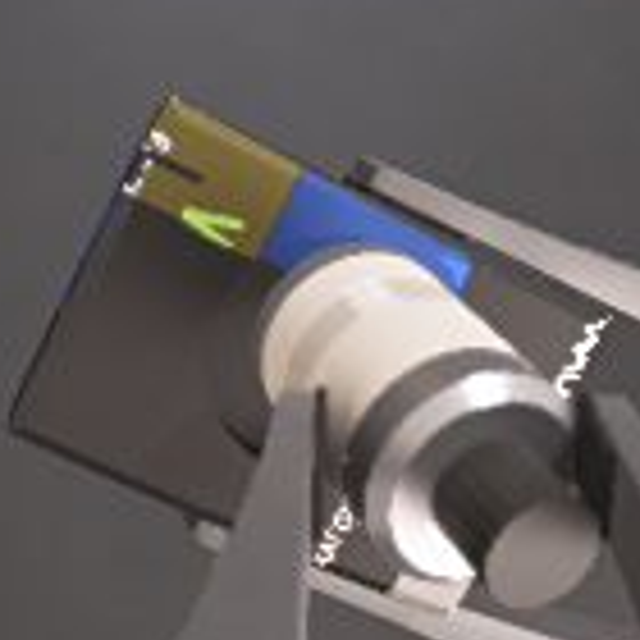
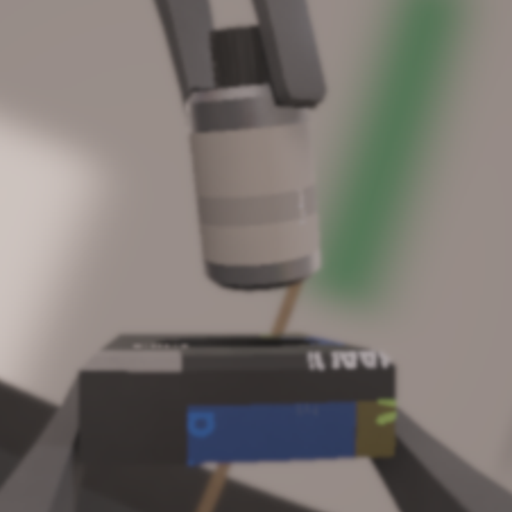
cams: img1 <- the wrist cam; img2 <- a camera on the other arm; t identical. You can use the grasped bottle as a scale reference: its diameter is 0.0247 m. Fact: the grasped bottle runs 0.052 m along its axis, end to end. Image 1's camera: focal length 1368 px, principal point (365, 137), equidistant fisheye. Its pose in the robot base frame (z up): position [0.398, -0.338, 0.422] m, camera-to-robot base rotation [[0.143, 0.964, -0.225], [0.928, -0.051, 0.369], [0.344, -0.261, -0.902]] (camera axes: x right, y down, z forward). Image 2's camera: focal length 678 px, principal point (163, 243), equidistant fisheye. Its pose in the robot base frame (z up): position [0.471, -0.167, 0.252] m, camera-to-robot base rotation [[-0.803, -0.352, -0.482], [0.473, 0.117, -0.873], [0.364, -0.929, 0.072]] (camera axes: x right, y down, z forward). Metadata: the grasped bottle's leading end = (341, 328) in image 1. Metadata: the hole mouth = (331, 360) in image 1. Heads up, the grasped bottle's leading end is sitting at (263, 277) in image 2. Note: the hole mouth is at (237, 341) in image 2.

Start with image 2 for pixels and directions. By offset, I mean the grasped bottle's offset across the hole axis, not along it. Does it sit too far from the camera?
Yes.
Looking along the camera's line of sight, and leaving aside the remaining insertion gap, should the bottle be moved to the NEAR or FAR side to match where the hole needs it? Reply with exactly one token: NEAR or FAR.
NEAR
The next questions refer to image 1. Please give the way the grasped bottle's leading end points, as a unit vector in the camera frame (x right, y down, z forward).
[-0.38, -0.29, 0.88]
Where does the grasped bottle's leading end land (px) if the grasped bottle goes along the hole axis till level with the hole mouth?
(324, 308)
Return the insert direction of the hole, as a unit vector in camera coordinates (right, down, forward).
[-0.19, -0.07, 0.98]
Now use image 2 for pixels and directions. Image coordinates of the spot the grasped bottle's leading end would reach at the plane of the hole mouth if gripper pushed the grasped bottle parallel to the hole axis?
(263, 340)
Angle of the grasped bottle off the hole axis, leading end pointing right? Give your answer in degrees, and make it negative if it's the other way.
4.5
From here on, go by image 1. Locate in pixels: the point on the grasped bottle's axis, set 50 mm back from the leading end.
(534, 544)
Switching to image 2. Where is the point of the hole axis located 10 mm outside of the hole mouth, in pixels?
(237, 293)
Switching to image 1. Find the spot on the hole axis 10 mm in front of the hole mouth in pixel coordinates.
(344, 377)
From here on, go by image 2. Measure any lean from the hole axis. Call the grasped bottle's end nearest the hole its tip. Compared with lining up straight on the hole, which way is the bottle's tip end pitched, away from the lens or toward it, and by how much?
Away from the lens, 17.3°
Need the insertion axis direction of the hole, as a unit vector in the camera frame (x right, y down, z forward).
[0.00, 1.00, -0.08]
